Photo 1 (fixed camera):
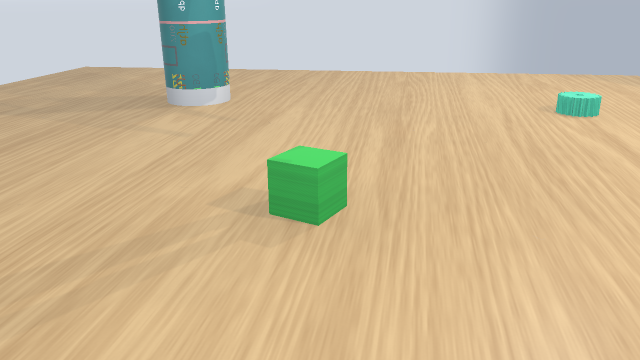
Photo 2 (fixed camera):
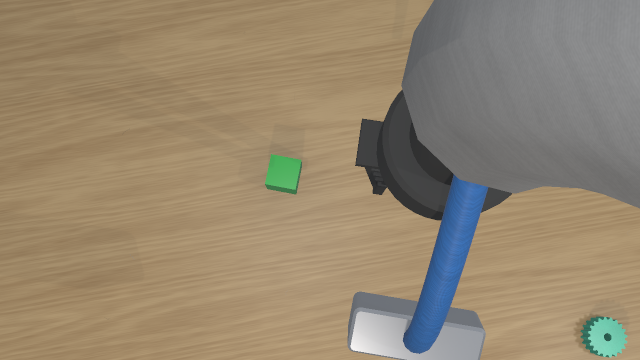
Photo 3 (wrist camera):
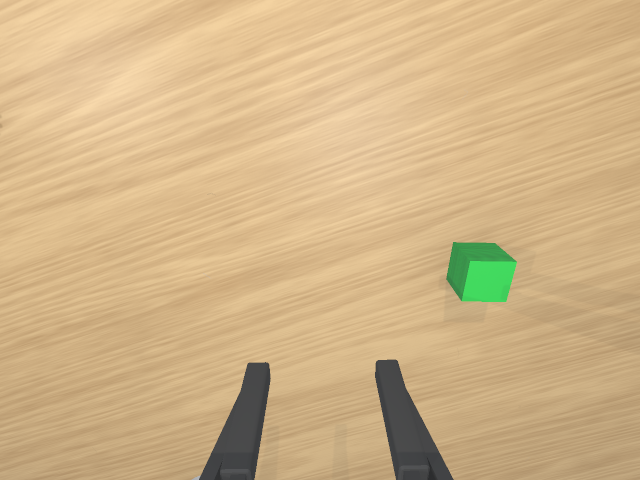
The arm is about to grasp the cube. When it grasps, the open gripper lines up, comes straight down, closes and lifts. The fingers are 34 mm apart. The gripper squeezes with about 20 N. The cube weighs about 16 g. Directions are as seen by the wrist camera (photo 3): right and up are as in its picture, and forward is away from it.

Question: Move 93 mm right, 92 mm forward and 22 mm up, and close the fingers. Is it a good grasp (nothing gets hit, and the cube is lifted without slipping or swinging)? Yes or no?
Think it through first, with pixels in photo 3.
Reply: Open fingertips: (450, 275) and (508, 274)
Their height above the table: 16 mm
Way in: clear.
The fingers overlap it by 10 mm from their tips.
Width at the pads: 25 mm
Once gripped, the pads press on it head-on.
Weight: about 16 g
Center of mass: (478, 271), 1 mm horizontally from the middle of where it's gripped
The pads can hold that.
Answer: Yes

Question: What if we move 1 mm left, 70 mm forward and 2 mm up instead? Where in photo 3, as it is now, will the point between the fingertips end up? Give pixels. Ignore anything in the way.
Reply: (320, 315)

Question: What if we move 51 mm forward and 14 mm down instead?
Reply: (321, 359)
